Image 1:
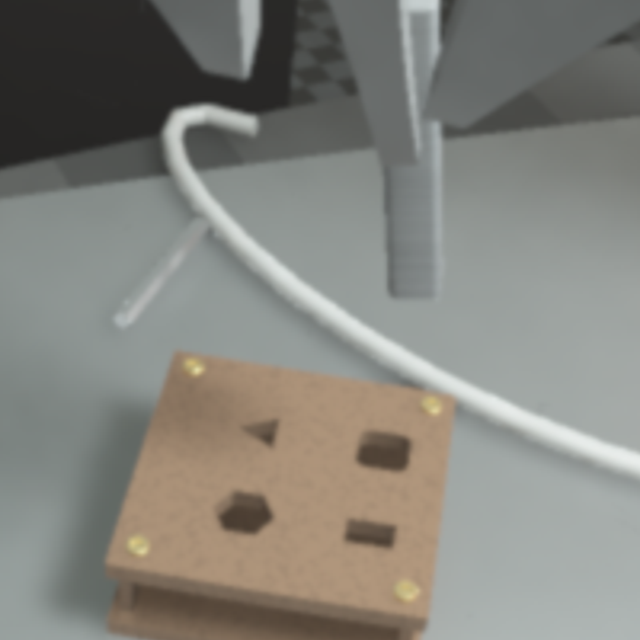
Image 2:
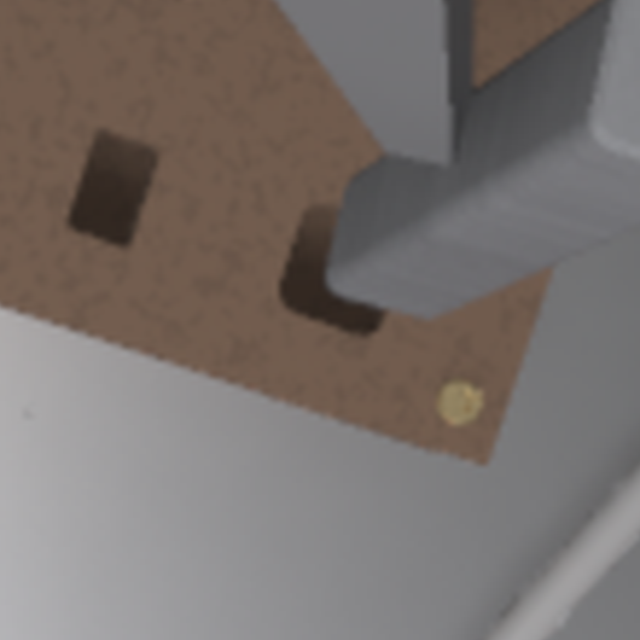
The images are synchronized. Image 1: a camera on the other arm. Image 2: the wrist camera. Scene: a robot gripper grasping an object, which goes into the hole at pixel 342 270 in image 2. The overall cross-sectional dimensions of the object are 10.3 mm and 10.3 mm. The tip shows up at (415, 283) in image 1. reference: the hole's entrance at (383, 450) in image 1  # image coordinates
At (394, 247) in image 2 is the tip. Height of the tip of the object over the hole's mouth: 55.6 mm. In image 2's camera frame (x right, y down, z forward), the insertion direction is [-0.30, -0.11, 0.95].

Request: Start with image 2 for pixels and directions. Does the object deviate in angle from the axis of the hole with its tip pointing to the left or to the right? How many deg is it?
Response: 1° left
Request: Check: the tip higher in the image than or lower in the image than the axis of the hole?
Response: higher
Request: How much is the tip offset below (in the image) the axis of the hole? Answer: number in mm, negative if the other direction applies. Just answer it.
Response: -2
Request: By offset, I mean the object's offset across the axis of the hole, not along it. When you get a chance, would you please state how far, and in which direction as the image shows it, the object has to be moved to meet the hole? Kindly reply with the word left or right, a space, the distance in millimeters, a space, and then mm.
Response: right 9 mm
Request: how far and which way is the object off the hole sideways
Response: 9 mm left
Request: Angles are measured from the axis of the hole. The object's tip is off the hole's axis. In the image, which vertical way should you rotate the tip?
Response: Up
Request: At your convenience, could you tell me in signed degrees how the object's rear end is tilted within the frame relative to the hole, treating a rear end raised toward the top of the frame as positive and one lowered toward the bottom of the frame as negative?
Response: +8°
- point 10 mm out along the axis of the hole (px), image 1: (388, 418)
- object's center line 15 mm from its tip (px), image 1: (413, 221)
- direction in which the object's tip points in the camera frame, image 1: [0.07, 0.75, 0.66]
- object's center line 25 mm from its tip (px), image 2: (485, 195)
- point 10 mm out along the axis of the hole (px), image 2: (366, 270)
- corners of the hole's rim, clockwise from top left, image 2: (307, 197), (412, 235), (377, 342), (271, 305)
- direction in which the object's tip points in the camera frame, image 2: [-0.31, 0.03, 0.95]
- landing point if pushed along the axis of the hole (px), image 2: (257, 250)
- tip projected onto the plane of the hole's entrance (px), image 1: (383, 480)
